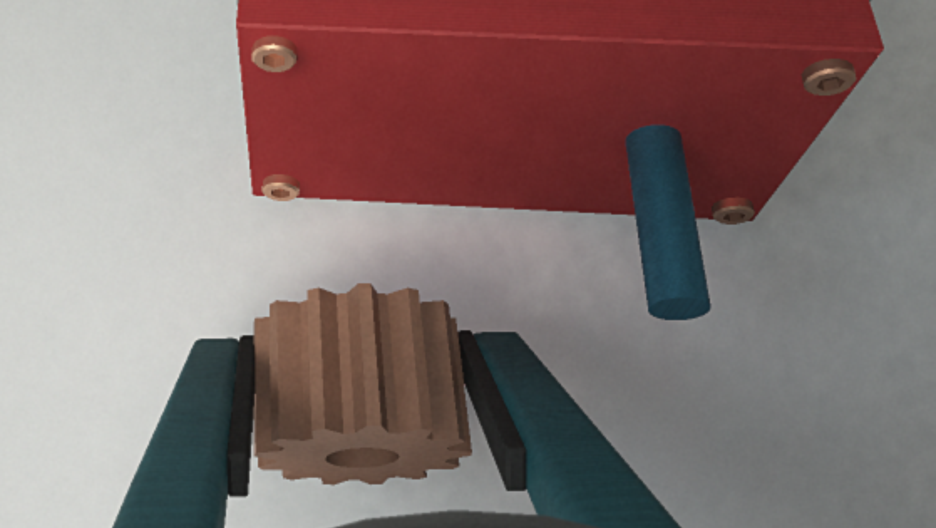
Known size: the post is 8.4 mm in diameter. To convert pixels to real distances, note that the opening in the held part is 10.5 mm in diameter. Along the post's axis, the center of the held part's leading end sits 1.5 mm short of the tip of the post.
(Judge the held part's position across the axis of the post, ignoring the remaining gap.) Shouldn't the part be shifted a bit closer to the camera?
Yes
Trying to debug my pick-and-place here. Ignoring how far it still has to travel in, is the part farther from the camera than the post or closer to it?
Farther
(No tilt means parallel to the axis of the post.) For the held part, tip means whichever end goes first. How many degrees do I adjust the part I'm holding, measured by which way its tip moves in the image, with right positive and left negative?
5.0°
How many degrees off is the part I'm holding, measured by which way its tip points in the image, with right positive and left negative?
-5.0°
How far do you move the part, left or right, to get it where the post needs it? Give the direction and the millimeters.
47 mm right
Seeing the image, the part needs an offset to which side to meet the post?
The right
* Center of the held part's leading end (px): [354, 324]
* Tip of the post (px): [679, 309]
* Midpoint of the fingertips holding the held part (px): [355, 348]
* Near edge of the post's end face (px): [682, 297]
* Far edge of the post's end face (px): [676, 320]
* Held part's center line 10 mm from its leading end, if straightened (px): [352, 389]
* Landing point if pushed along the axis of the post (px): [354, 315]
